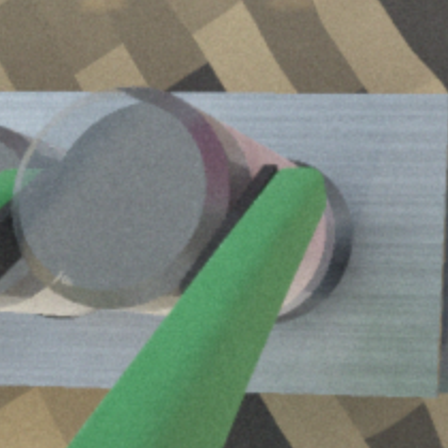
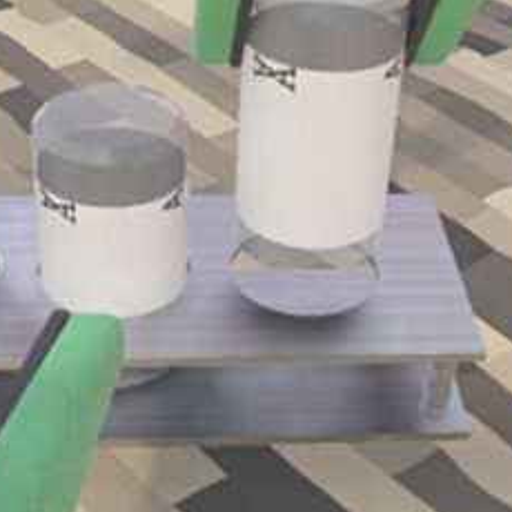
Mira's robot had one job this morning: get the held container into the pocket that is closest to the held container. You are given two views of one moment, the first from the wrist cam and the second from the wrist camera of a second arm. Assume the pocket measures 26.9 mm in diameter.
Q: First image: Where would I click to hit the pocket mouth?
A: (271, 239)
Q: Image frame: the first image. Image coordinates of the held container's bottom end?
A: (257, 238)
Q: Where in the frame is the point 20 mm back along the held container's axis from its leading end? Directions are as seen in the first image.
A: (210, 223)
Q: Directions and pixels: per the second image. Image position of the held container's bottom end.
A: (306, 240)
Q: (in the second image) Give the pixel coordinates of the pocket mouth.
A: (303, 268)
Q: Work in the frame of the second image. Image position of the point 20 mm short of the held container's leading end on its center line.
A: (315, 142)
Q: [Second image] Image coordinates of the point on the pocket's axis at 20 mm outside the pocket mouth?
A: (312, 174)
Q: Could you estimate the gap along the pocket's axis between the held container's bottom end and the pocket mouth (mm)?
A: 6.6
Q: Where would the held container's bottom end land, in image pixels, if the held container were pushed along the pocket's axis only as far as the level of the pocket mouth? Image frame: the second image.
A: (304, 270)
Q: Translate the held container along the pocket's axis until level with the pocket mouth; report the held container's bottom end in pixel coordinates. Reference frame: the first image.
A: (271, 243)
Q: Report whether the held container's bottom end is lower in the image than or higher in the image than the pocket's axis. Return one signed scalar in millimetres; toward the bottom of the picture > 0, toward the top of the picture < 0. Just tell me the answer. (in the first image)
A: 0.6
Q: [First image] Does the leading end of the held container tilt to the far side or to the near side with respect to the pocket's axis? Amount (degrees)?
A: 0.1° to the near side
